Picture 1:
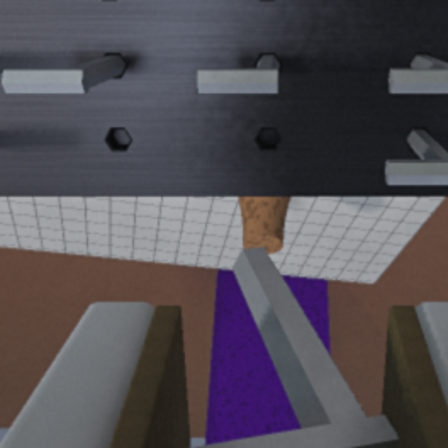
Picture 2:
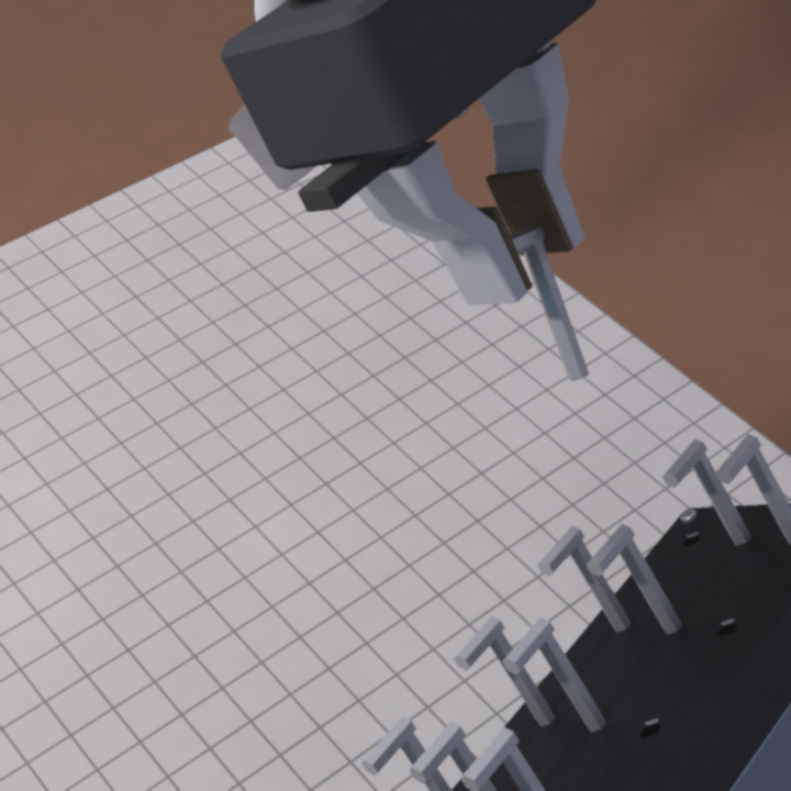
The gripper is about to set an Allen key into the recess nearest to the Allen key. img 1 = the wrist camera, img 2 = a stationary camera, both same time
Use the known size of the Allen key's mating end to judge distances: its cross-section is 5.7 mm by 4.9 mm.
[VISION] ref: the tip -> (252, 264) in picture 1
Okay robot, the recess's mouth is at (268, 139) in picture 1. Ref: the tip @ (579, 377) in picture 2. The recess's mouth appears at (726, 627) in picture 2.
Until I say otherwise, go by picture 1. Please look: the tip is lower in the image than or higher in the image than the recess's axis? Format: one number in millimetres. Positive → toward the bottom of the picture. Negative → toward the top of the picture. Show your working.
Tip at (252, 264), recess at (268, 139)
Gap along the axis ≈ 84.3 mm
Pushed straight in, it lands at (268, 133)
Its miss has a component of 6.5 px toward the top of the picture
Scale that way ≈ 3.66 px/mm
Offset = 6.5 / 3.66 = 1.8 mm
Answer: -1.8
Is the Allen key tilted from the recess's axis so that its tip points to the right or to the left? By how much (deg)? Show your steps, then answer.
Tip at (252, 264)
30 mm back along its center line: (320, 394)
If it were straight, that would be at (235, 407)
The difference has a component of 85.0 px to the right
At about 11.44 px/mm, that's 85.0 / 11.44 = 7.4 mm
Its rear end leans asin(7.4 / 30) = 14° that way, so its tip points to the left
Answer: Left, 14°
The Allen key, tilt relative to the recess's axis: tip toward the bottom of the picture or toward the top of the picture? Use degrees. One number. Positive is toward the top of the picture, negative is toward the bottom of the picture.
-1
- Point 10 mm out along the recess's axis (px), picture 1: (267, 148)
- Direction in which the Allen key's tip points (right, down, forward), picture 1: [-0.25, -0.20, 0.95]
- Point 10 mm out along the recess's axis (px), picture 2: (710, 599)
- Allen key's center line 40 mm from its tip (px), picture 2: (527, 232)
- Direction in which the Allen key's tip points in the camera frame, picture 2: [0.35, 0.93, 0.13]
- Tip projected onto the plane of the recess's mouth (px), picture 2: (721, 627)
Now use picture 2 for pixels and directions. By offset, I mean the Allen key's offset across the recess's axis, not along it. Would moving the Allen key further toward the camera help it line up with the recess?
Yes
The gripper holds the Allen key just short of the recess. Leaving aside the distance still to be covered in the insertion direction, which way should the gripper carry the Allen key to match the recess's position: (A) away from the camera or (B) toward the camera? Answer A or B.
B
